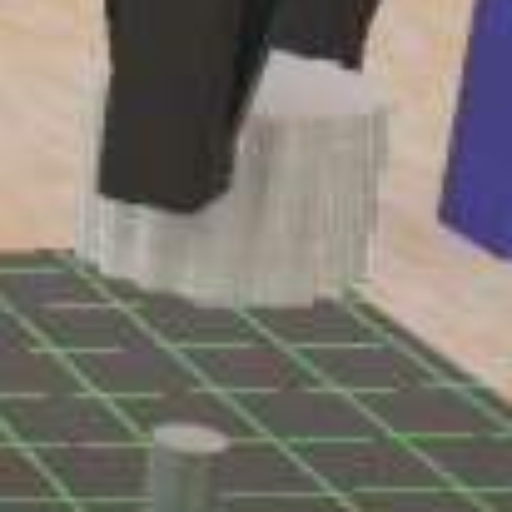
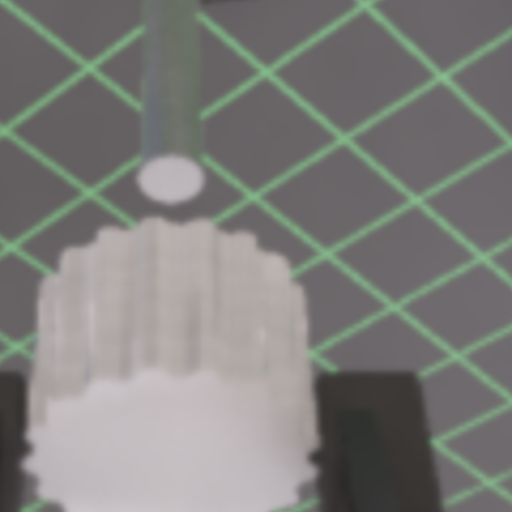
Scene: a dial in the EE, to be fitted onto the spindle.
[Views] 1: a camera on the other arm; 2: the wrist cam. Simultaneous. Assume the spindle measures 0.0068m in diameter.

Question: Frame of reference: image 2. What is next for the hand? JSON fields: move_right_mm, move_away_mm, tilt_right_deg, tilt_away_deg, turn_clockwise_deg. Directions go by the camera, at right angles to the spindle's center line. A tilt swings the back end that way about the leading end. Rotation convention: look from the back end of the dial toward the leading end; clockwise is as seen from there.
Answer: {"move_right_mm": 0.0, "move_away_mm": 0.0, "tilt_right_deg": 0, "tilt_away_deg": 0, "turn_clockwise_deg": 0}
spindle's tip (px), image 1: [189, 438]
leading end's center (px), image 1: [216, 258]
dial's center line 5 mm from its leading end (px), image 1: [223, 205]
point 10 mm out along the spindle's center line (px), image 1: [204, 336]
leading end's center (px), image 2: [171, 309]
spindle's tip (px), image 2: [171, 179]
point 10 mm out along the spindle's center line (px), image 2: [171, 250]
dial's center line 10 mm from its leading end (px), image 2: [171, 397]
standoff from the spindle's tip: 17.4 mm
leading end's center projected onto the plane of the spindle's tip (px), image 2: [171, 179]
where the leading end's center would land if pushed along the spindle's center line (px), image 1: [189, 438]

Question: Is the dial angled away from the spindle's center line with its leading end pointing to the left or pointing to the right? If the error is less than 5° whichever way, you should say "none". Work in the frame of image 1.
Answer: none
